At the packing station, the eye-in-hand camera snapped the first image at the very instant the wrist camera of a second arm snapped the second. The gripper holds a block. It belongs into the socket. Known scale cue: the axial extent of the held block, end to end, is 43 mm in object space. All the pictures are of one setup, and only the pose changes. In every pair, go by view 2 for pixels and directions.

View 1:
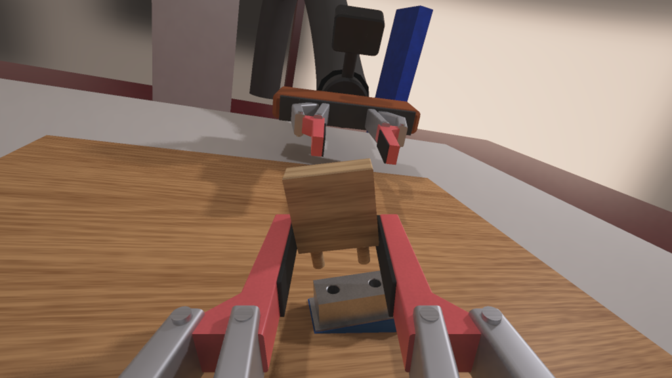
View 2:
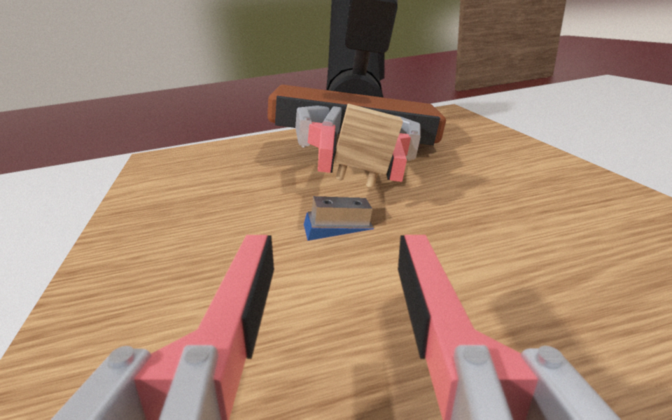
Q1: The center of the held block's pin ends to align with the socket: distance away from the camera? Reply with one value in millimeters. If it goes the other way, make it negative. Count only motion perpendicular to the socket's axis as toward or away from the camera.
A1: -2.0
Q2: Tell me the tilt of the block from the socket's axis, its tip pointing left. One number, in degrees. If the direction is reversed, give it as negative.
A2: 7
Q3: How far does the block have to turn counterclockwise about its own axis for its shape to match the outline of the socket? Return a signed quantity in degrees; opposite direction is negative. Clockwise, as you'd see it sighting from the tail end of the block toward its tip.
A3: 12
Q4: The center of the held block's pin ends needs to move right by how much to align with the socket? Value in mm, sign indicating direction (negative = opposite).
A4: -5.4
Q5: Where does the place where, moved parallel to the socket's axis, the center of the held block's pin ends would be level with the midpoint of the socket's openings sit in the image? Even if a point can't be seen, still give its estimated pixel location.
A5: (351, 202)
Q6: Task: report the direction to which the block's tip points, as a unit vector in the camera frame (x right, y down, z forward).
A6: [-0.24, 0.88, 0.40]
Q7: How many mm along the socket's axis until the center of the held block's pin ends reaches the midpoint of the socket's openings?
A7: 12.9 mm

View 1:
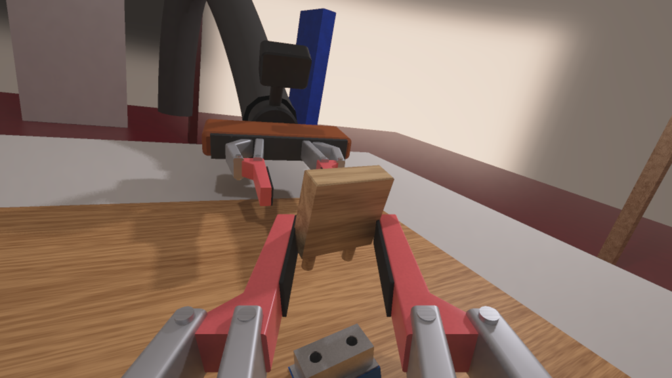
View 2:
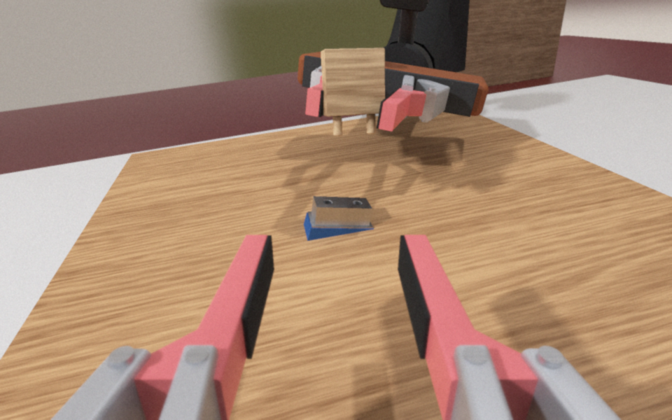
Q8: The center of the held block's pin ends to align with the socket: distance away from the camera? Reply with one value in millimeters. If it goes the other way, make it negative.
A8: 6.2
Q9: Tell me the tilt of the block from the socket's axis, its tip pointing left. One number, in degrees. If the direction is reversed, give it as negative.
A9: -10
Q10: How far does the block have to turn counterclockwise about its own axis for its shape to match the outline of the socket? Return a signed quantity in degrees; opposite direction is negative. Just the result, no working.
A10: -1
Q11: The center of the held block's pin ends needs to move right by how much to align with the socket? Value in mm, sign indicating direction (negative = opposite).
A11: -1.3
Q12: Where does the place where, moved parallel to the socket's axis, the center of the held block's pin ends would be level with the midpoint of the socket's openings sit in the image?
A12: (344, 207)
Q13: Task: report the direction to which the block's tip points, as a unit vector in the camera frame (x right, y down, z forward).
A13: [0.04, 0.96, 0.28]
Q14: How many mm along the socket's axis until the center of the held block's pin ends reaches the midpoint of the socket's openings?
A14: 43.9 mm

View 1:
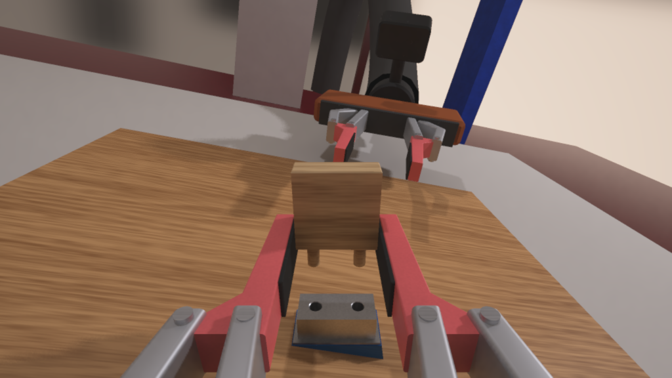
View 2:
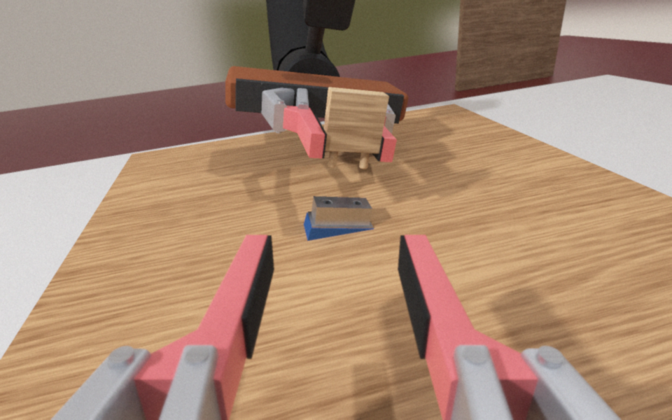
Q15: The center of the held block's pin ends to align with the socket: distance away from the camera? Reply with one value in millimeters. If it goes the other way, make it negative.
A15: 0.2
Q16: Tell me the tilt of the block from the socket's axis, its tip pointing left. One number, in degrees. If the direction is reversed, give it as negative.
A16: 0
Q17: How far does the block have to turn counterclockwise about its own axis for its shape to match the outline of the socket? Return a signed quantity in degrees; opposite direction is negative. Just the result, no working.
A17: 0
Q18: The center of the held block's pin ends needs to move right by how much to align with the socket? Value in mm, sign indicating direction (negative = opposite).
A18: -0.1
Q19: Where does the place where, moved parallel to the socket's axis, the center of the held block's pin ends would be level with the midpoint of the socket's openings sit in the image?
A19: (342, 202)
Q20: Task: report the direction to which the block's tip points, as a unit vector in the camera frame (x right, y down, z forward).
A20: [-0.12, 0.89, 0.44]
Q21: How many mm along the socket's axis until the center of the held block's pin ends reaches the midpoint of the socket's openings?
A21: 22.8 mm
